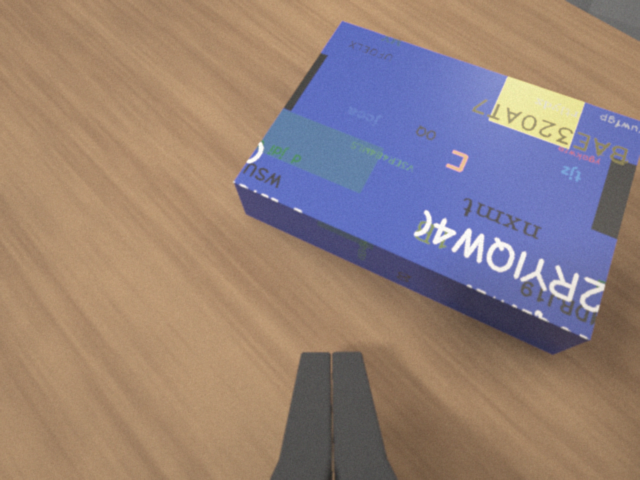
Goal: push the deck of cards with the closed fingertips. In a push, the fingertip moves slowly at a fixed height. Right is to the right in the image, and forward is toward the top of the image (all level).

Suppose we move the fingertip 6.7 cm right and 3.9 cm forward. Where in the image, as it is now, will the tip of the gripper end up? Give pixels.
[591, 231]

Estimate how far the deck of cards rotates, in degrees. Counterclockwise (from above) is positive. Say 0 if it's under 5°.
33

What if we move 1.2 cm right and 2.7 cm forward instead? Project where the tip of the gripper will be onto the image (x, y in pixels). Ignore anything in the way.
[380, 277]
